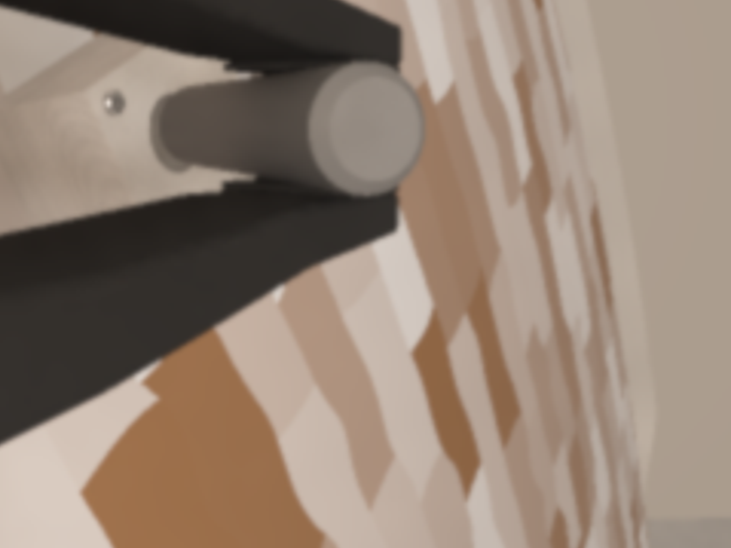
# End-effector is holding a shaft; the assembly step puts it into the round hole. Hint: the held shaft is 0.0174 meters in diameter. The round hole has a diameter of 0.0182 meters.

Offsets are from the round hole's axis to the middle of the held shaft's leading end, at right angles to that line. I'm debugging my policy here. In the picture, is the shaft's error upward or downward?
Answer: Upward

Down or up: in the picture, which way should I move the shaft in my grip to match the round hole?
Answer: down

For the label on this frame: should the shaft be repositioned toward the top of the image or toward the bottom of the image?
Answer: Bottom

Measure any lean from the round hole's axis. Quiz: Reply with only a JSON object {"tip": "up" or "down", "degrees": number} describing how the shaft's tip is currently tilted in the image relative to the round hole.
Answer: {"tip": "up", "degrees": 2.9}

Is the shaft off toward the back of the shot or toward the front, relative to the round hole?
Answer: Toward the front

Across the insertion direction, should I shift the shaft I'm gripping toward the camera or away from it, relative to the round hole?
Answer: I should shift it away from the camera.

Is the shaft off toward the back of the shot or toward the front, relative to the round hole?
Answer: Toward the front

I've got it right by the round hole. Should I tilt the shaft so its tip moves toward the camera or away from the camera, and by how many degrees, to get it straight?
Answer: Tip toward the camera, 34.8°

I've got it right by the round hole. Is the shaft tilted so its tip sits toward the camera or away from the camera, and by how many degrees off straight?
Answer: Tip away from the camera, 34.8°

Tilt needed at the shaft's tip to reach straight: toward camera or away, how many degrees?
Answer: Toward, 34.8°
